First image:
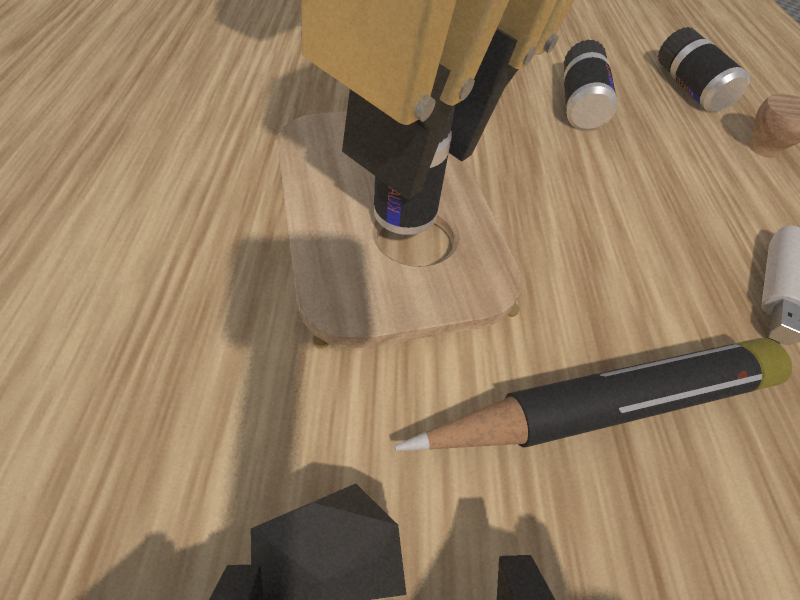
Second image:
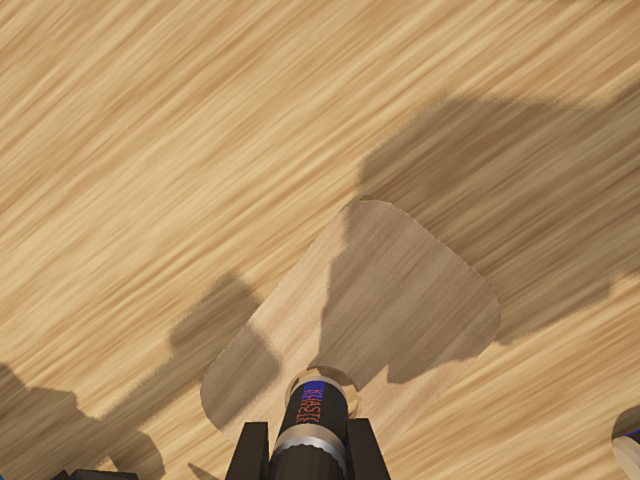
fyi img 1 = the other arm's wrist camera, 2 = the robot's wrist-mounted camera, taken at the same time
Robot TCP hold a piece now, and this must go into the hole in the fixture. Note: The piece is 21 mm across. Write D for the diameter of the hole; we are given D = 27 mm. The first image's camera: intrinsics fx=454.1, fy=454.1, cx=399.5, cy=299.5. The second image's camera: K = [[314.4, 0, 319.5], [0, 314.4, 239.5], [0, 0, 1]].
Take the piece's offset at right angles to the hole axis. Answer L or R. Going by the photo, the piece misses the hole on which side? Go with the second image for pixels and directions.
L
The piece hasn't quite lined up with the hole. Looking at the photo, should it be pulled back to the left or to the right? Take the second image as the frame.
It should be pulled back to the right.
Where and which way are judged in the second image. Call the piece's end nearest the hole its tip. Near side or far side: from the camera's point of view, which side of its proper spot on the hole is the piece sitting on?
Near side
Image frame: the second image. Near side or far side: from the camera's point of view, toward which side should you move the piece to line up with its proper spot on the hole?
Far side
